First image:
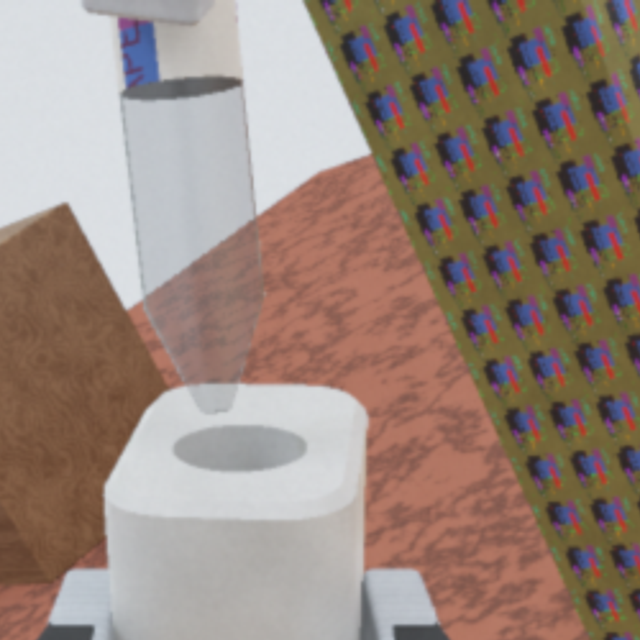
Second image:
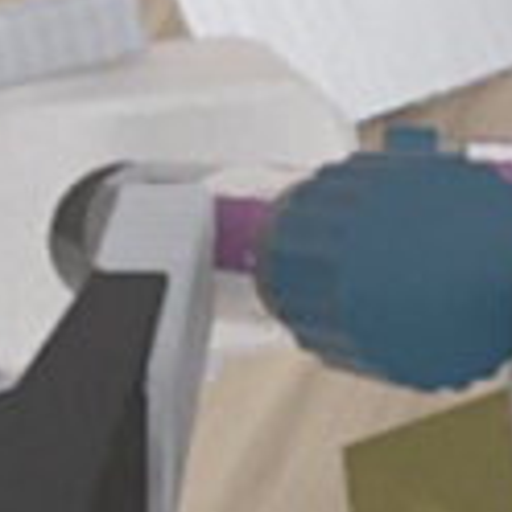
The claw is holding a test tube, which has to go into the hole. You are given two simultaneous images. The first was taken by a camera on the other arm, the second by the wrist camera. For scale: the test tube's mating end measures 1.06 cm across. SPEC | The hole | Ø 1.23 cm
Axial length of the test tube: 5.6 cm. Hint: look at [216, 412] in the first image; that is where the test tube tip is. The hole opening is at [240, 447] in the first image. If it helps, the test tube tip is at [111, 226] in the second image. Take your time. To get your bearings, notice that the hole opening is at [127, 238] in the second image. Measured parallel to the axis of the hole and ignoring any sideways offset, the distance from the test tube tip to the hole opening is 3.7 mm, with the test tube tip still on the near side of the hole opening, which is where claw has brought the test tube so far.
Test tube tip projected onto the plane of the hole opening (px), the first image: [217, 451]

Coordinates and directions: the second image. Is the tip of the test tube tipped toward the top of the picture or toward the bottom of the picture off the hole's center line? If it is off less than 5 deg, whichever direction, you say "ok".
Down

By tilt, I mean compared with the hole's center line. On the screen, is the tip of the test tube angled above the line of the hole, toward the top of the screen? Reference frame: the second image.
No
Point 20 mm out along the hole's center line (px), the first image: [235, 223]

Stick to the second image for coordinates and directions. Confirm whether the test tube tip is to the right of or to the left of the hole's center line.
Left

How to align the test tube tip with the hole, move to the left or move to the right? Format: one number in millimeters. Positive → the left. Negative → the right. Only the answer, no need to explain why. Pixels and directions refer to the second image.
-1

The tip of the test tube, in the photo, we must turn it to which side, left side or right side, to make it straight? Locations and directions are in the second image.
right

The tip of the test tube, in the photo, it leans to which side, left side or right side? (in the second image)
left
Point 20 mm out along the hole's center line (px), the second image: [152, 297]

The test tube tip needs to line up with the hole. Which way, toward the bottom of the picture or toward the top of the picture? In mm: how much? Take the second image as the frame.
Down, 2 mm
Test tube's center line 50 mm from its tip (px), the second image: [397, 267]
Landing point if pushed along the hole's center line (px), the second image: [107, 217]
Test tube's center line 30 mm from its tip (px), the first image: [177, 56]
